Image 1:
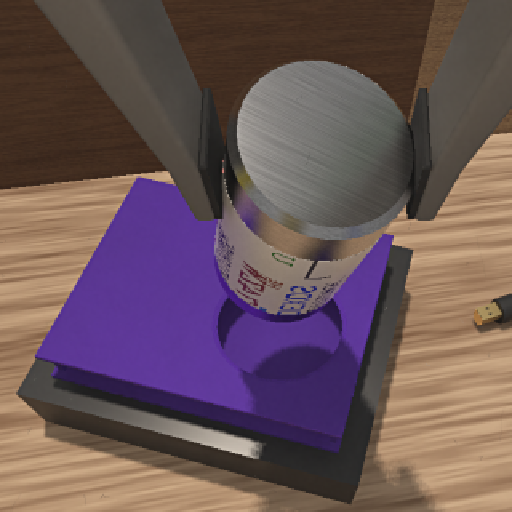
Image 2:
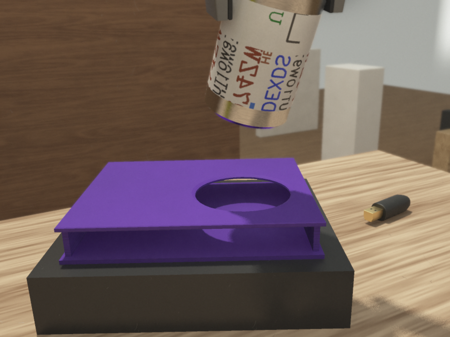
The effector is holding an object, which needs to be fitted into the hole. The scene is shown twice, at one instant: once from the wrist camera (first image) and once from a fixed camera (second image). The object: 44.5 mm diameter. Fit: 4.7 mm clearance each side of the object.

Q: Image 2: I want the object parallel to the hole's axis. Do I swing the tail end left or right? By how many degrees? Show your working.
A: Leading end at [245, 110]
50 mm back along its center line: [271, 14]
If it were straight, that would be at [244, 9]
The difference has a component of 26.7 px right
At about 2.1 px/mm, that's 26.7 / 2.1 = 12.7 mm
Its tail end leans asin(12.7 / 50) = 15° that way, so its leading end points left
Answer: left, 15 degrees
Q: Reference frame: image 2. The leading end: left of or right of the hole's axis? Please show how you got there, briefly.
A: Leading end at [245, 110], hole at [242, 190]
Gap along the axis ≈ 47.0 mm
Pushed straight in, it lands at [246, 193]
Its miss has a component of 3.4 px right
Scale that way ≈ 1.78 px/mm
Offset = 3.4 / 1.78 = 1.9 mm
Answer: right
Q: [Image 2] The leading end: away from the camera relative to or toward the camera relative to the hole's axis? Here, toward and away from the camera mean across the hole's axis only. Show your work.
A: Image 2: leading end at [245, 110], hole at [242, 190]
Image 1: leading end at [278, 262], hole at [280, 322]
Let g be the gap along the axis, d the offset away from image 2's camera, and s the offset to the right in image 2
s ≈ 1.9 mm
In image 2 it looks 42.2 mm out along the axis: 0.93 g + 0.36 d = 42.2
In image 1 it looks 20.8 mm out along the axis: 0.53 g + 0.79 d - 0.29 s = 20.8
Solving: g = 47.2 mm, d = -4.6 mm
Answer: toward
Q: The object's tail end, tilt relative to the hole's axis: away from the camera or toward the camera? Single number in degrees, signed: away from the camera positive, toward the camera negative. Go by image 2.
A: -12
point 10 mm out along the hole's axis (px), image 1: [279, 309]
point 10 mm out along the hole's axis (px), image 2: [242, 174]
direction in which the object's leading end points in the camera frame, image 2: [-0.22, 0.84, 0.50]
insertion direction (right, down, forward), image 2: [0.02, 0.95, 0.31]
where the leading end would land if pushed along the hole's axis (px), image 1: [280, 332]
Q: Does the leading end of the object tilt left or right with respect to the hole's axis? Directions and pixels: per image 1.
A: left
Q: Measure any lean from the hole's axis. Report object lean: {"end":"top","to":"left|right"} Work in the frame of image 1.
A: {"end":"top","to":"right"}
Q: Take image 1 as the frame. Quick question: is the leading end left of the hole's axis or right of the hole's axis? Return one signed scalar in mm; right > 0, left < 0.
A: 0.2
